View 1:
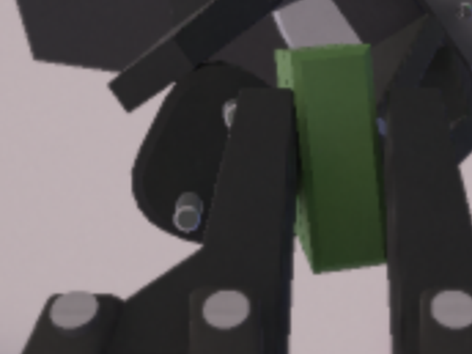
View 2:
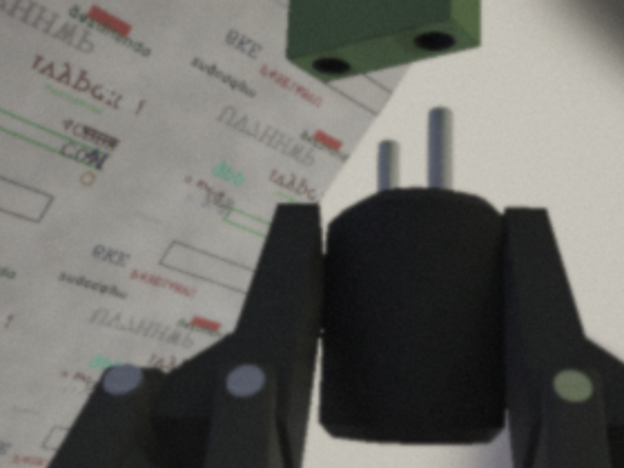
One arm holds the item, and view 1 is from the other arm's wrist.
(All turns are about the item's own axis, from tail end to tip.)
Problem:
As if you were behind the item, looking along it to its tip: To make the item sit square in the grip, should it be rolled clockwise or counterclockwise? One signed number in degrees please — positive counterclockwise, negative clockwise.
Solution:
28
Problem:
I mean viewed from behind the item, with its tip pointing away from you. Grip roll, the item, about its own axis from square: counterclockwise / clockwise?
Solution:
Clockwise
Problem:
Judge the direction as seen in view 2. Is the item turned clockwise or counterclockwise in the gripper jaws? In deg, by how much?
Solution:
28 degrees clockwise
